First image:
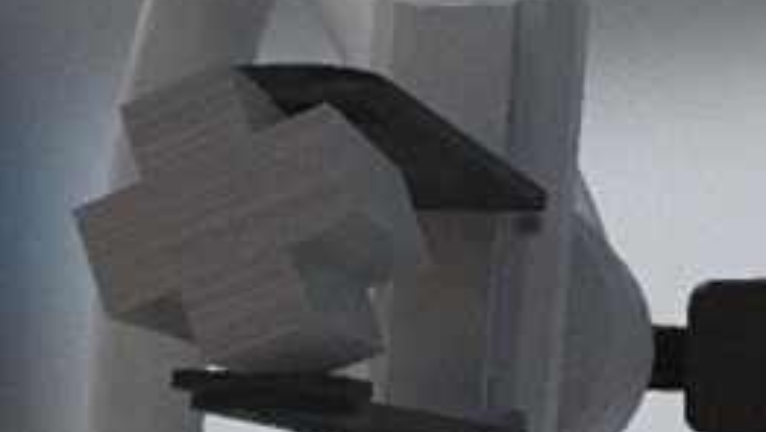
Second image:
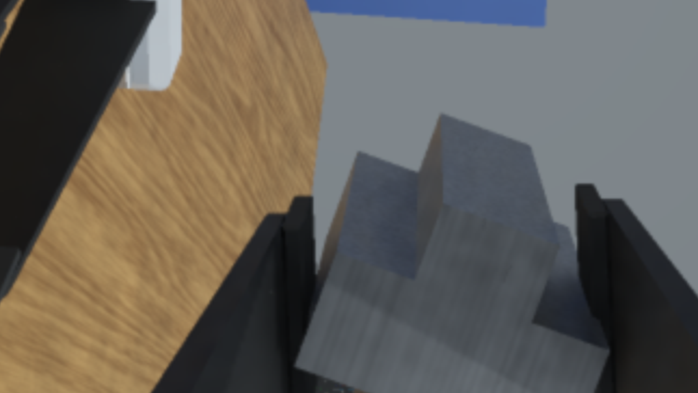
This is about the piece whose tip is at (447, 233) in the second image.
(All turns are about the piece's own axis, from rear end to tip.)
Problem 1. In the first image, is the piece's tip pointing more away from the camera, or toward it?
Toward

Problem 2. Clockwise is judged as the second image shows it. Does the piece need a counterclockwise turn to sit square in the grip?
Yes

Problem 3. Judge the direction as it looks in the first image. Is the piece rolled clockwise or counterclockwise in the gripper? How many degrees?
Counterclockwise, 23 degrees
